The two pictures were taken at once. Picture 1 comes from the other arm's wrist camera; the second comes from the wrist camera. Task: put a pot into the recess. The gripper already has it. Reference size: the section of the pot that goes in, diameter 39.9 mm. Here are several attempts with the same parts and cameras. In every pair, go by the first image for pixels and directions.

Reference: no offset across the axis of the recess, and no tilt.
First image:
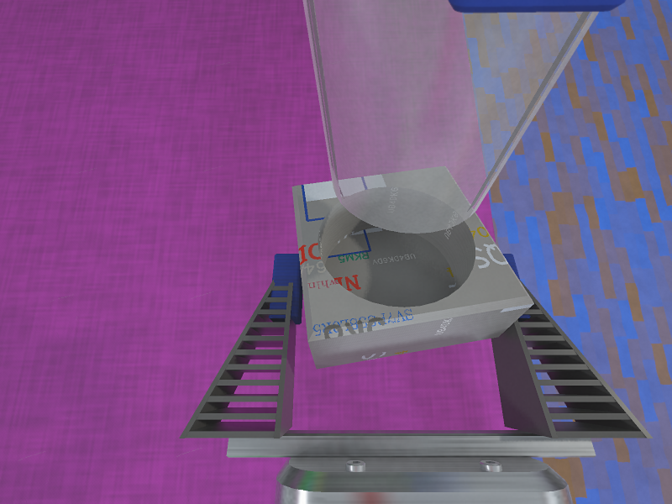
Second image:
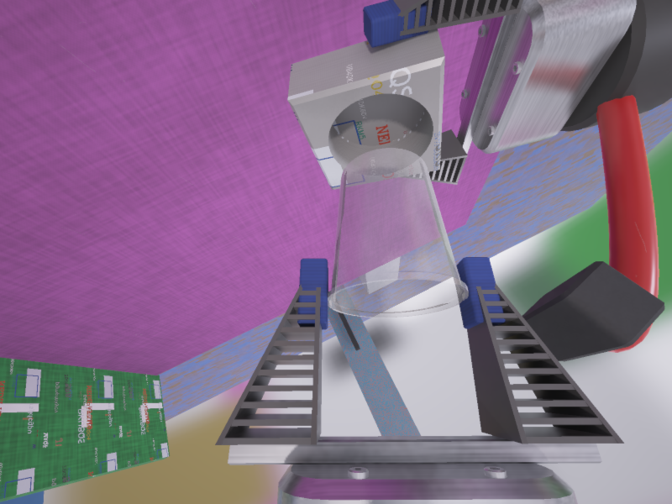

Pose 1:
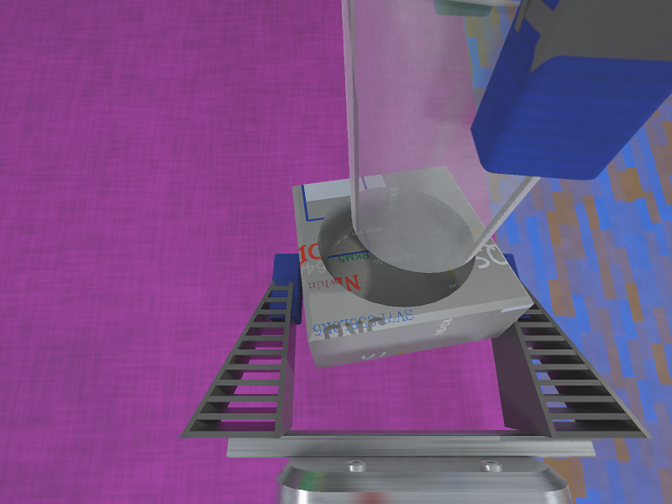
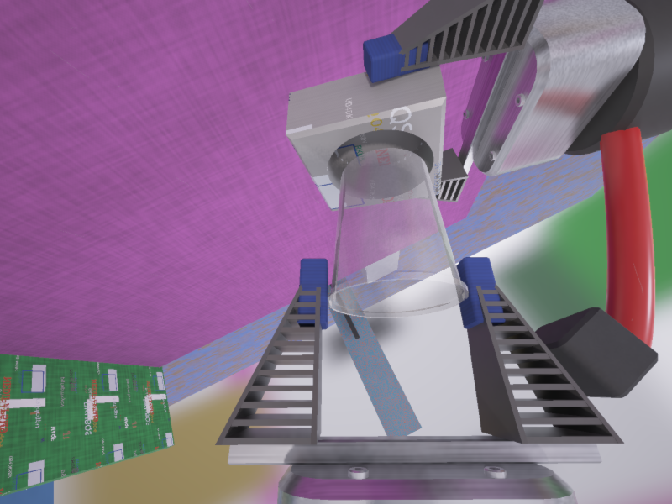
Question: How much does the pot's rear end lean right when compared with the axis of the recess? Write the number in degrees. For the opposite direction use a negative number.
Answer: 2

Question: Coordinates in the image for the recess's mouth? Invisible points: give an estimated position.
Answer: (394, 237)

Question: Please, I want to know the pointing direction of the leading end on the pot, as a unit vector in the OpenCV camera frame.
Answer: [-0.01, 0.61, 0.80]

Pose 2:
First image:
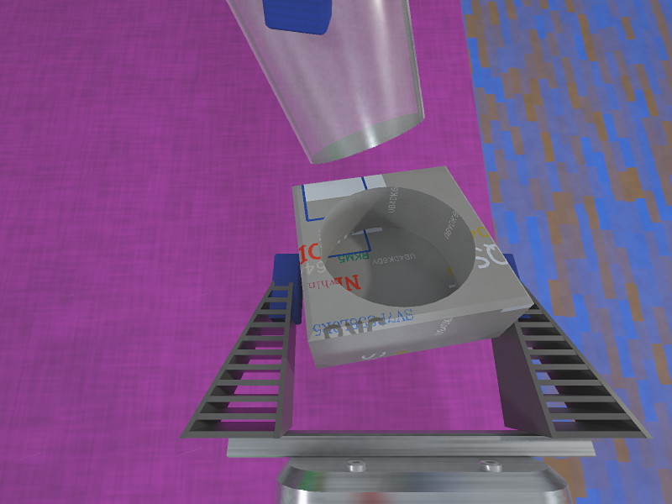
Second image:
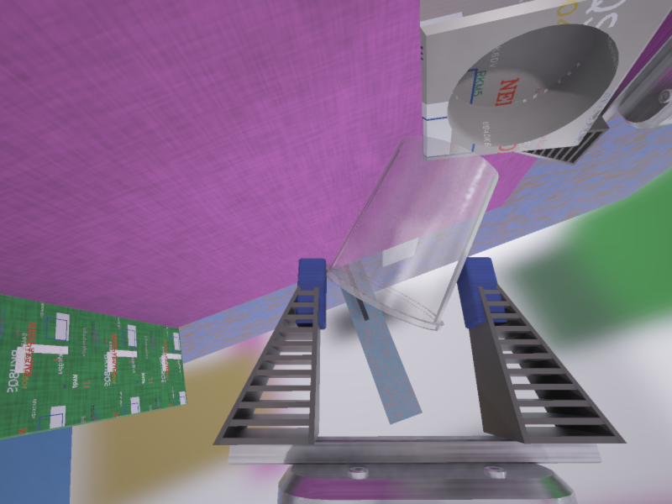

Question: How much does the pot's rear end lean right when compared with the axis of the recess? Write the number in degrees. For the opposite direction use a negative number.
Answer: -23

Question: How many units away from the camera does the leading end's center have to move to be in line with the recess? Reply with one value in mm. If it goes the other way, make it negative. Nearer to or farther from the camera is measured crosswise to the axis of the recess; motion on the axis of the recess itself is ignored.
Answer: -24

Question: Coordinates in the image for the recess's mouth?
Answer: (394, 237)

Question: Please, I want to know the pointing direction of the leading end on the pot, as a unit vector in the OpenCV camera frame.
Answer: [0.37, 0.82, 0.43]

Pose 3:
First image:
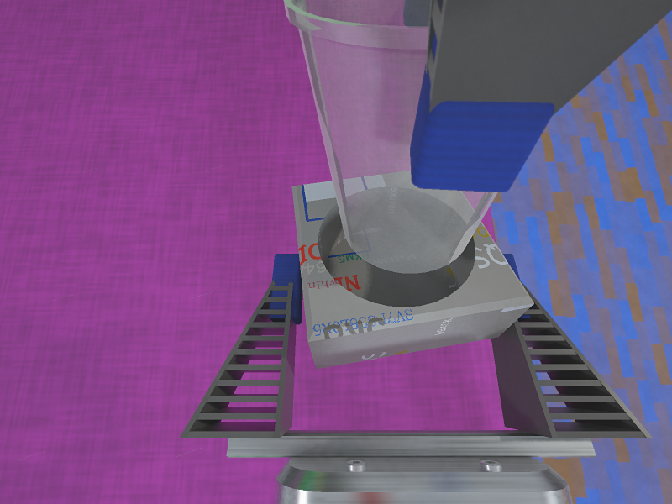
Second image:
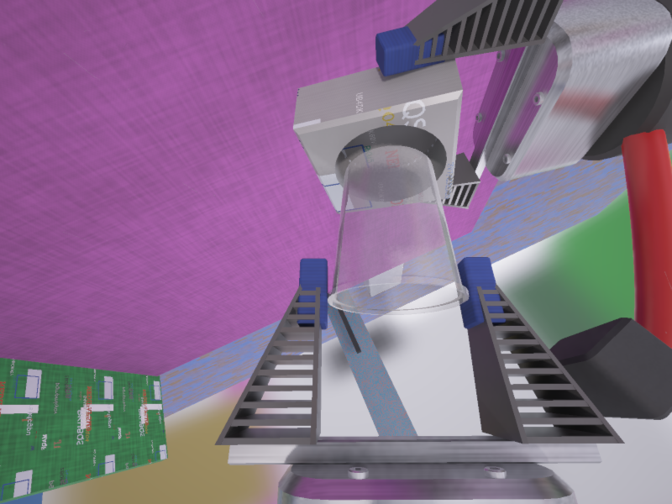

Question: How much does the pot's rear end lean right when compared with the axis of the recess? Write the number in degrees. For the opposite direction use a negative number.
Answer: -3

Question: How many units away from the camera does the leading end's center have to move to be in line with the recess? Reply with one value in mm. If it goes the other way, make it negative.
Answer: -2

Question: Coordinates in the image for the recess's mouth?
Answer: (394, 237)

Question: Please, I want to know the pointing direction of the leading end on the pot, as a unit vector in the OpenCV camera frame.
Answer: [0.09, 0.61, 0.79]

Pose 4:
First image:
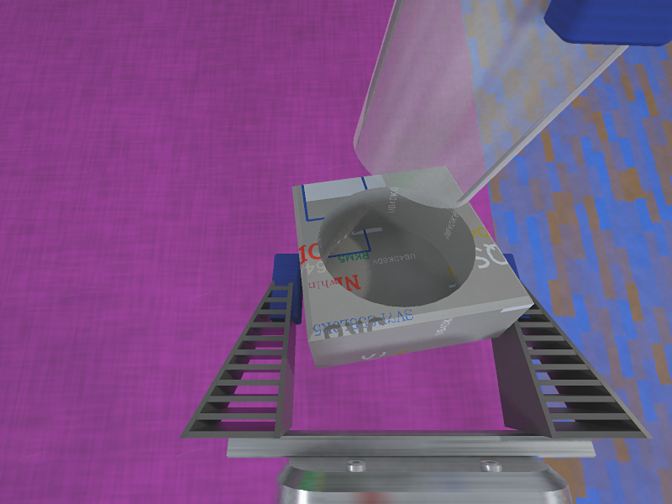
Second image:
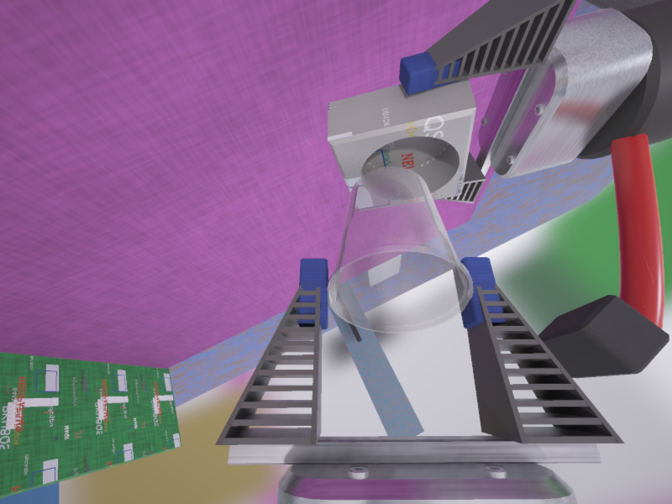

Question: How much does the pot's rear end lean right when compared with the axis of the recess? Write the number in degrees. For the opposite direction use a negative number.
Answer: 19

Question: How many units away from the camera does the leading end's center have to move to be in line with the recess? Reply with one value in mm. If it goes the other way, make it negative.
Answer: -13

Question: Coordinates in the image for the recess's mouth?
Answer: (394, 237)

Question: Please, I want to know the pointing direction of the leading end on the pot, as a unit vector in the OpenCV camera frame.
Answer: [-0.31, 0.61, 0.73]

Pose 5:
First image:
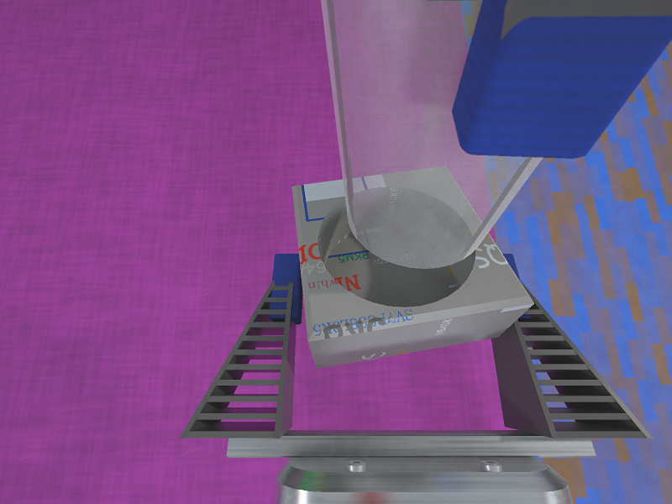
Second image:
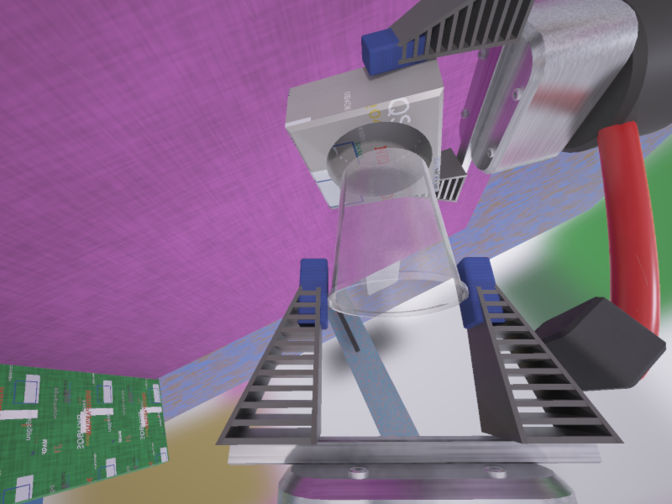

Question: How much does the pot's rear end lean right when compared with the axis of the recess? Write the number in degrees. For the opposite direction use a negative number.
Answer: 0

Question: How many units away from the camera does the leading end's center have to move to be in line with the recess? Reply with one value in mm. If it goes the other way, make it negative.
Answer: 1

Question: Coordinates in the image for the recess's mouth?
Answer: (394, 237)

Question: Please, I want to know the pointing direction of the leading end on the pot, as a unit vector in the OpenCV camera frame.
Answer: [0.04, 0.61, 0.79]
